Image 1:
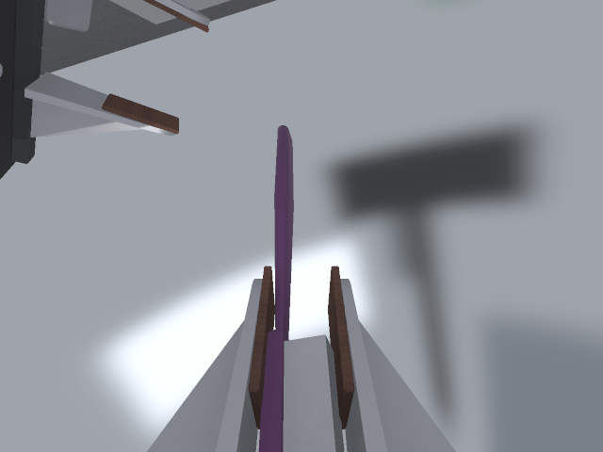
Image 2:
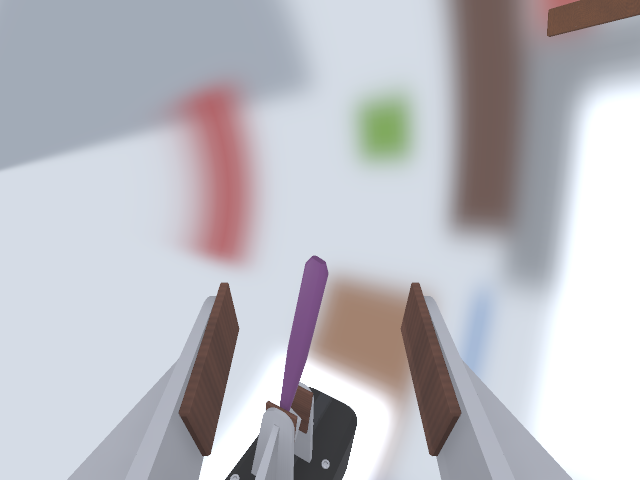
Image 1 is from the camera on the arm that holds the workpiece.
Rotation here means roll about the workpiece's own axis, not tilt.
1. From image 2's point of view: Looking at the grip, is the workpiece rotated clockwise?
Yes
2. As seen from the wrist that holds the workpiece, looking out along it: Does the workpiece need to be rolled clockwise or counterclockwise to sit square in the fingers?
Clockwise
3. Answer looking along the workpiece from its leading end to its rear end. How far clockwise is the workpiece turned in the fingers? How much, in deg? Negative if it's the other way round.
16
